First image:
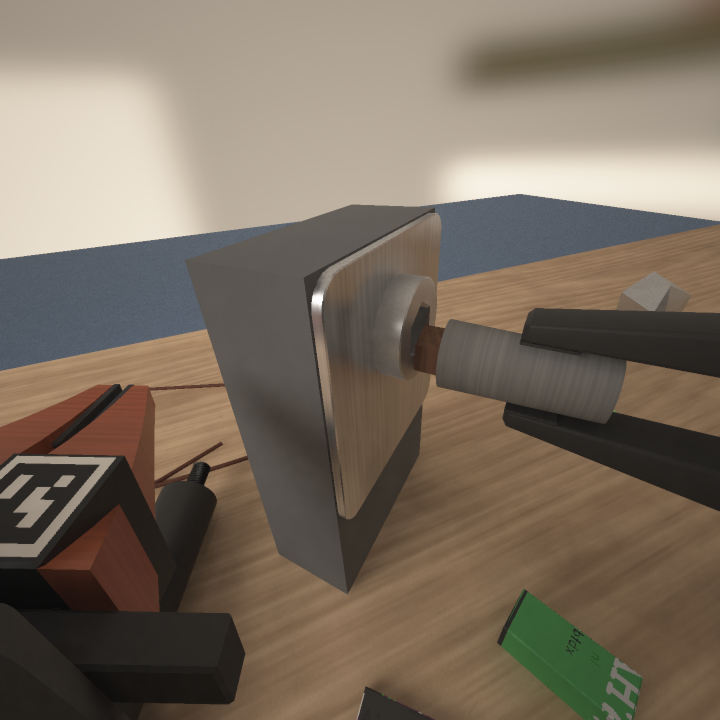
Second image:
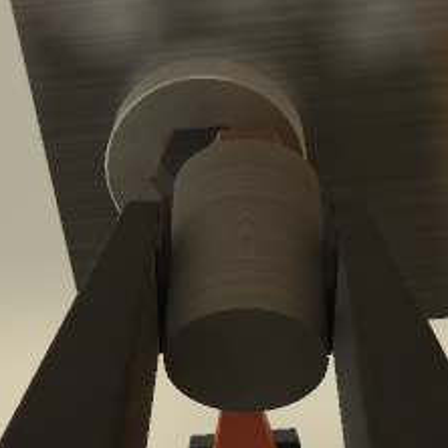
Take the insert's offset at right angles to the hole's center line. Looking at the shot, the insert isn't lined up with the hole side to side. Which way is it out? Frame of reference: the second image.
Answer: Right

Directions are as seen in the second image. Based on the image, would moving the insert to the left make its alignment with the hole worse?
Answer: No

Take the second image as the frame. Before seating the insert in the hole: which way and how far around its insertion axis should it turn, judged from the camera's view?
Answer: counterclockwise 6.1°

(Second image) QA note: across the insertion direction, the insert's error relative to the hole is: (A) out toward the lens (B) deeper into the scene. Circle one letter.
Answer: A
